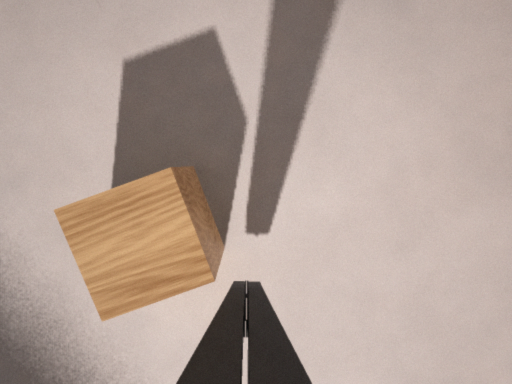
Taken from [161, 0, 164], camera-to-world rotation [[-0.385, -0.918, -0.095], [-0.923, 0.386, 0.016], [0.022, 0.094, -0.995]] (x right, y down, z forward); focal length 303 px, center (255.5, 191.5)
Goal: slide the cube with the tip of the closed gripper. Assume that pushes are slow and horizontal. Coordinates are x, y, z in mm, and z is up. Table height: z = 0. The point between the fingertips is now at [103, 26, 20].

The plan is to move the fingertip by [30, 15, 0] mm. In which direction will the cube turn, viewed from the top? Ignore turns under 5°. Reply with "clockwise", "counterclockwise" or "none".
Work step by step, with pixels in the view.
The push goes from [246, 290] to [193, 247].
In the view, it goes mostly left.
The center of mass is at [154, 232].
The push's line passes above the center of mass.
Pushing left, above the center of mass, turns it counterclockwise.
Answer: counterclockwise

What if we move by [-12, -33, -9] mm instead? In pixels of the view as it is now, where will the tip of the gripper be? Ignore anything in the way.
[313, 279]

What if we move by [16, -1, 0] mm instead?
[235, 261]
